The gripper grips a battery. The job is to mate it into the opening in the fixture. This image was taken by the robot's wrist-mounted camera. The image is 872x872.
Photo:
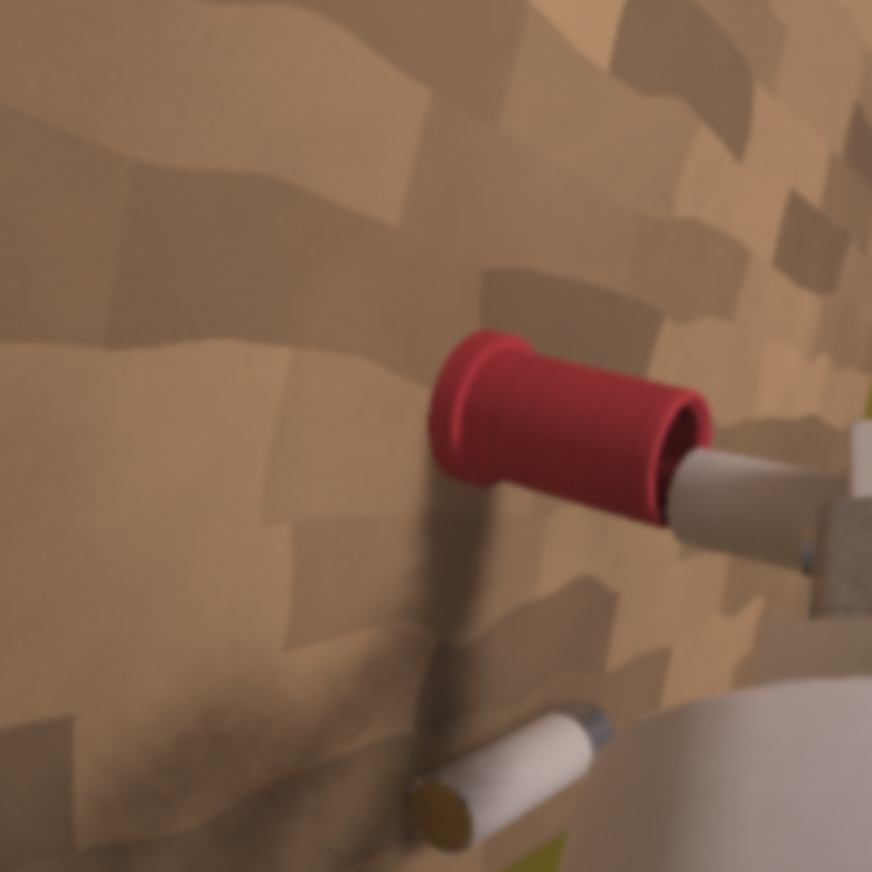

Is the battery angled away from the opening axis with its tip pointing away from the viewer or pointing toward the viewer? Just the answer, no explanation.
away
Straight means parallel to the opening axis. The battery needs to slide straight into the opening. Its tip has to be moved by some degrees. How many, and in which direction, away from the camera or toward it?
7 degrees, toward the camera.
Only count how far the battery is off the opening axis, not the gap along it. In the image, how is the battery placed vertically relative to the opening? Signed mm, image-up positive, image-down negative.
-4.6 mm
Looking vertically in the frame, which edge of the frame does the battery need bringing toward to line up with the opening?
The top edge
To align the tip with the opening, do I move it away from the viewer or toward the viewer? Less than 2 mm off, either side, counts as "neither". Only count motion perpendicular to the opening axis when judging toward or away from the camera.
toward
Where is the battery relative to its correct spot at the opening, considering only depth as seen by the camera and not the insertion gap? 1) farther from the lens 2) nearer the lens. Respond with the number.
1
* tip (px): (691, 495)
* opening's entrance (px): (683, 460)
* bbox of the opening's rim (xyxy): [658, 407, 706, 513]
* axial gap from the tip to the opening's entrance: 1.0 mm
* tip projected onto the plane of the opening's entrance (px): (685, 494)
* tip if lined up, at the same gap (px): (689, 462)
